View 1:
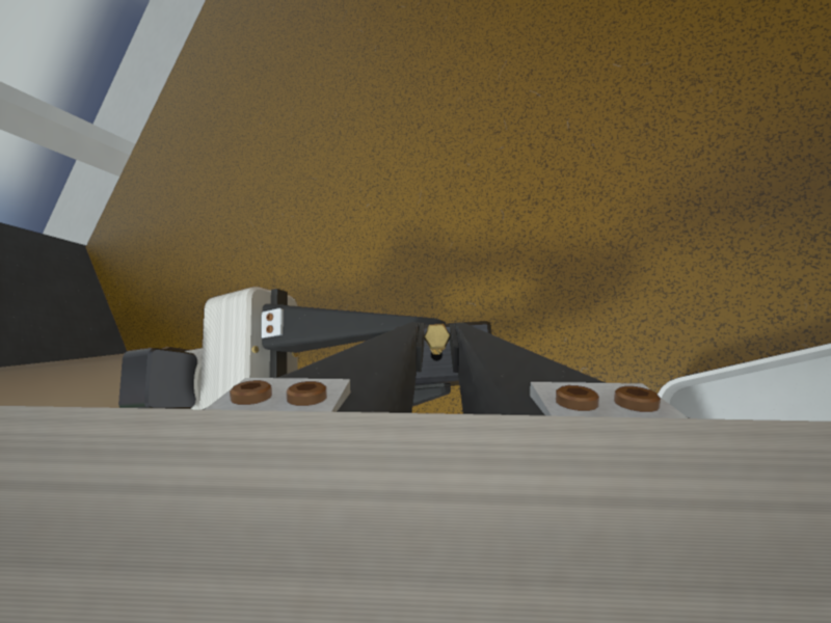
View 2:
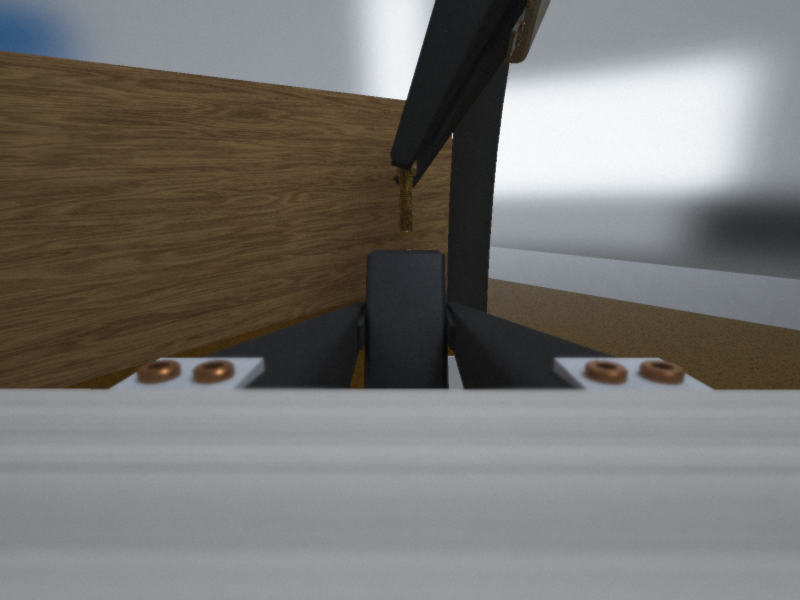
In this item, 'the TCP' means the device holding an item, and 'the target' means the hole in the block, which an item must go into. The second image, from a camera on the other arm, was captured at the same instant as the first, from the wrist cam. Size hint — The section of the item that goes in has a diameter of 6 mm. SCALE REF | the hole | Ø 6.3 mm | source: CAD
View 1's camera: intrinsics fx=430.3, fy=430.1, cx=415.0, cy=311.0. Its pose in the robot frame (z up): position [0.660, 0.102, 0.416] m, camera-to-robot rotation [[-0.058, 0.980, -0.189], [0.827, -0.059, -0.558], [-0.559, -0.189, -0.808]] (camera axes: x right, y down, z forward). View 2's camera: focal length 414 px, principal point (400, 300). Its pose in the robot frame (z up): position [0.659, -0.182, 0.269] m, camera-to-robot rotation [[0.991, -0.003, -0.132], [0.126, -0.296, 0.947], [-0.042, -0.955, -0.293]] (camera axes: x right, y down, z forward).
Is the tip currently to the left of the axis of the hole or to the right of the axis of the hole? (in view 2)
Left
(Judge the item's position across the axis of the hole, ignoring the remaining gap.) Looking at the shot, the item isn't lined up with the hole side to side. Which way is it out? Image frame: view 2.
Left
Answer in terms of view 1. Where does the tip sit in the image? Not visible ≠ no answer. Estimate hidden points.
(436, 348)
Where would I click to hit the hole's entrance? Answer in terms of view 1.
(436, 354)
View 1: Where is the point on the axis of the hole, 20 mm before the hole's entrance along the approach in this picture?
(436, 349)
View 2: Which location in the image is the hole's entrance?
(409, 266)
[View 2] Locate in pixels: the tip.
(406, 234)
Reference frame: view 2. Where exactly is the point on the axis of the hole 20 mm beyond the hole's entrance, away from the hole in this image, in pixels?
(409, 222)
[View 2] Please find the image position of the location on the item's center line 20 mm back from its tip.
(405, 192)
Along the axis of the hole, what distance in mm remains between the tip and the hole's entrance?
14.6 mm
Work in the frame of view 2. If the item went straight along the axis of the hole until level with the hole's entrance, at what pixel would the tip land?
(406, 266)
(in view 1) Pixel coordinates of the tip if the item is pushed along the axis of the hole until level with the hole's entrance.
(436, 352)
